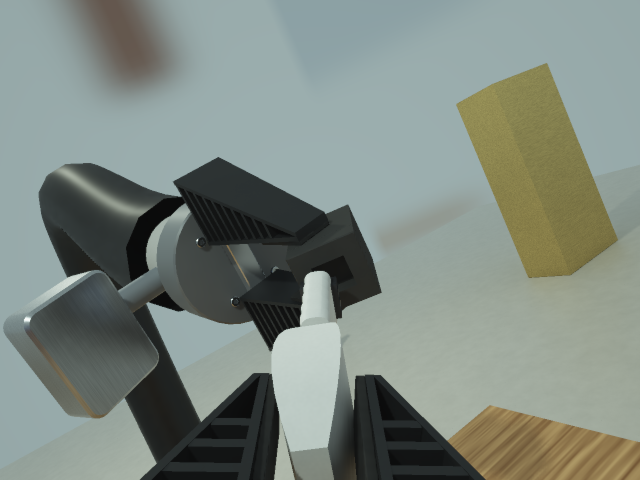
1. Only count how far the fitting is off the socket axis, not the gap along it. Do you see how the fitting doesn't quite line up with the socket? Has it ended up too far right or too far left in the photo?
It's ended up too far left.

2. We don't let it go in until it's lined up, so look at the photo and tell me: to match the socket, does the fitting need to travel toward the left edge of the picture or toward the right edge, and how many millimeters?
Toward the right edge, 4.6 mm

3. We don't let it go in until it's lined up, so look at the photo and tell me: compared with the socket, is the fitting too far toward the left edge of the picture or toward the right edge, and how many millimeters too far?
Toward the left edge, 4.6 mm

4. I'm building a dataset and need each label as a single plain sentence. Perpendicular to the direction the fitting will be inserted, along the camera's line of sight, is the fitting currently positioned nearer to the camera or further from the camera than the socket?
It is positioned further from the camera.

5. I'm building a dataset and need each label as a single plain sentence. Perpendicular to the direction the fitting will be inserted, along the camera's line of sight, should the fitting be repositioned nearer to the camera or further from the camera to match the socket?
It should be repositioned nearer to the camera.

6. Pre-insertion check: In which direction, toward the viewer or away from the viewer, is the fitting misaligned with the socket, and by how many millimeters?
Away from the viewer, 3.5 mm

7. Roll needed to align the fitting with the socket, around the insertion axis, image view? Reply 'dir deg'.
ccw 15

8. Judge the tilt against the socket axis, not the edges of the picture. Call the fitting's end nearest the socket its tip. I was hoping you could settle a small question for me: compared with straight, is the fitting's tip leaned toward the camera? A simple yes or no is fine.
No

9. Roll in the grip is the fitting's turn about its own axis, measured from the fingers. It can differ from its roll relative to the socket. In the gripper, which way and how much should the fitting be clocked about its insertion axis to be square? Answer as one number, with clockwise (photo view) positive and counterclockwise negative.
10°

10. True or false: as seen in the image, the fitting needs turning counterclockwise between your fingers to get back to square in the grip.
False

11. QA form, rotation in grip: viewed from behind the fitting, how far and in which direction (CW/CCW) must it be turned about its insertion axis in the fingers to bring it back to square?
10° CW
